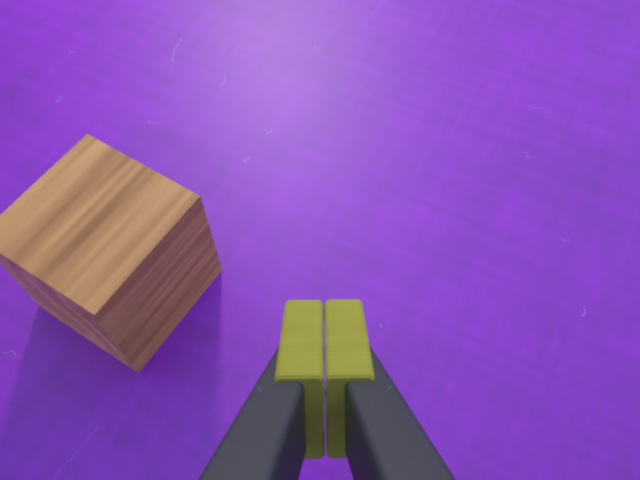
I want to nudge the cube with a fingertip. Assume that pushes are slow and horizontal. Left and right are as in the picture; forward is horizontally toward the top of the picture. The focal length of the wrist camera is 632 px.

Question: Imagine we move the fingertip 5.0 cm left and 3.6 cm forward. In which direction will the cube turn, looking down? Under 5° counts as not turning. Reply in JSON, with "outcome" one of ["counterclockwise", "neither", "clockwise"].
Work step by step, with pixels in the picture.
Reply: The push goes from (323, 333) to (141, 211).
In the picture, it goes mostly left.
The center of mass is at (113, 255). Projected to the push's height, it's at (99, 231).
The push's line passes above the center of mass.
Pushing left, above the center of mass, turns it counterclockwise.
Answer: {"outcome": "counterclockwise"}

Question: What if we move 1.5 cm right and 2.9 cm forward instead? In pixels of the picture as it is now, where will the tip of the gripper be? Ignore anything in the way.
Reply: (381, 230)

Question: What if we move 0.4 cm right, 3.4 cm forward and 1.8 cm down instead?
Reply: (337, 250)

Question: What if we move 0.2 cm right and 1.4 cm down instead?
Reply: (331, 354)

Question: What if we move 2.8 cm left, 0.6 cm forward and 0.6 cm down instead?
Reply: (215, 321)

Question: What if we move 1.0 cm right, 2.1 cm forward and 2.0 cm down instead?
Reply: (359, 291)

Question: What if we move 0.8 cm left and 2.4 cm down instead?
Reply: (296, 367)

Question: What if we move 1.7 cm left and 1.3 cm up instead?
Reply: (246, 311)
